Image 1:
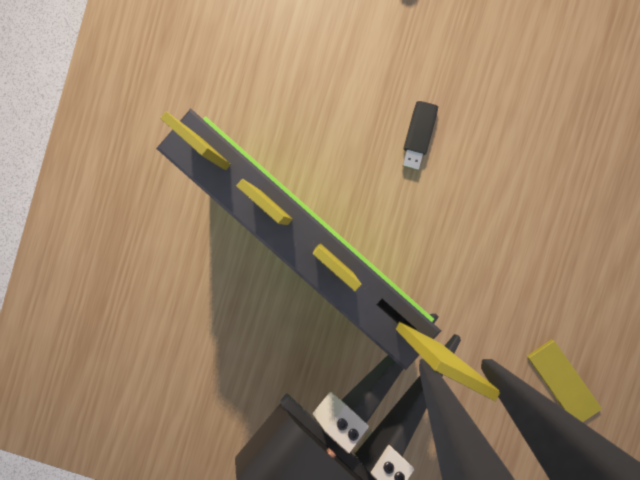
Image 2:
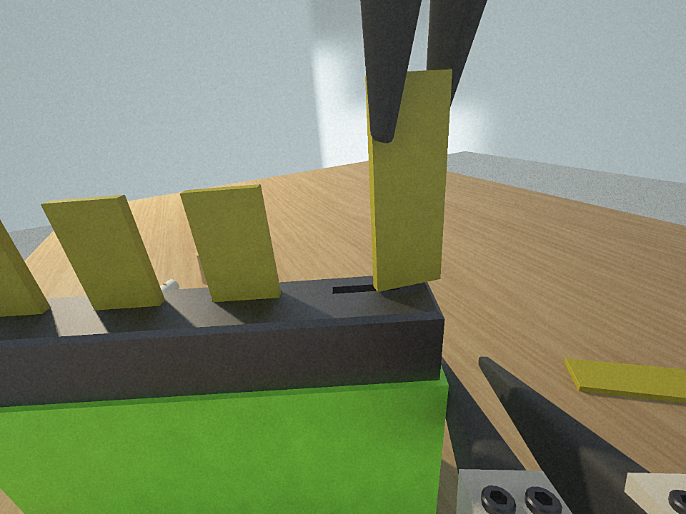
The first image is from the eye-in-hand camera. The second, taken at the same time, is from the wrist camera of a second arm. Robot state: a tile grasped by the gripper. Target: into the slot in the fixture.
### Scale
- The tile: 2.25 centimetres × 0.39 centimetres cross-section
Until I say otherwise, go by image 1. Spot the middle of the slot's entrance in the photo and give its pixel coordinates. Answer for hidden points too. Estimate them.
[396, 316]
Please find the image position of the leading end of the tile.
[418, 336]
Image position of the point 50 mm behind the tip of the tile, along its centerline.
[454, 369]
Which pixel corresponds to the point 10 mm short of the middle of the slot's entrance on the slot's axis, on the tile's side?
[400, 321]
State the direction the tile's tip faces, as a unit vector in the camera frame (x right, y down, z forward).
[0.00, 0.01, 1.00]
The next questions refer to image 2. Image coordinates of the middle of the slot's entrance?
[366, 288]
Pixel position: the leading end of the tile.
[407, 283]
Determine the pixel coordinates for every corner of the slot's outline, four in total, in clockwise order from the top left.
[332, 287], [399, 282], [401, 289], [332, 294]
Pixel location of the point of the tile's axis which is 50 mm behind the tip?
[408, 122]
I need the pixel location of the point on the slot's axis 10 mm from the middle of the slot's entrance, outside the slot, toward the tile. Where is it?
[365, 262]
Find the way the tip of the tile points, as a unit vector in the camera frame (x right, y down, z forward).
[0.07, 0.91, 0.41]
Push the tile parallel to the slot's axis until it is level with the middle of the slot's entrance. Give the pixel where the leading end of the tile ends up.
[407, 285]
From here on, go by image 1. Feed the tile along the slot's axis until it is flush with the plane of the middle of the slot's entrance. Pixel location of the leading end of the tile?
[417, 335]
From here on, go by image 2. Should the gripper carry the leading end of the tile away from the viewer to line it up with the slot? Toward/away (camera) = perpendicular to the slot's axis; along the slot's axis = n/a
No
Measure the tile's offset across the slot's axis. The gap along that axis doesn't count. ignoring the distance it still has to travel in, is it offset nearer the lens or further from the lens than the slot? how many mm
further from the lens, 1.7 mm
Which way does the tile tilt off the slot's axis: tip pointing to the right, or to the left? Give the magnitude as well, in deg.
0 degrees
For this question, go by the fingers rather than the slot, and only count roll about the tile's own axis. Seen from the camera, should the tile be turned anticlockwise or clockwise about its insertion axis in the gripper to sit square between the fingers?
Anticlockwise
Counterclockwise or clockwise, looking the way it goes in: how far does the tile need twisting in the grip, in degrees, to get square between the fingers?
counterclockwise, 27 degrees
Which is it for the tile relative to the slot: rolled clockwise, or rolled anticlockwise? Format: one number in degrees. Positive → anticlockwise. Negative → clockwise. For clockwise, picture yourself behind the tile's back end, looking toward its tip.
14
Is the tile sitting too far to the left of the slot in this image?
No
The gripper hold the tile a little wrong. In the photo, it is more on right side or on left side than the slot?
Right side
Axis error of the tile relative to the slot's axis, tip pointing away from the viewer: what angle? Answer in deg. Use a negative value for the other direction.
-2
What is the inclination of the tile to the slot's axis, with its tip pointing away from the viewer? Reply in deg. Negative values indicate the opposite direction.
-2
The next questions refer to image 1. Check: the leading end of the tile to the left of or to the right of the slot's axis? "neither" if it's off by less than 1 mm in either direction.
Right
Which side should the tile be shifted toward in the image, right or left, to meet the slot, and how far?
Left, 10.2 mm
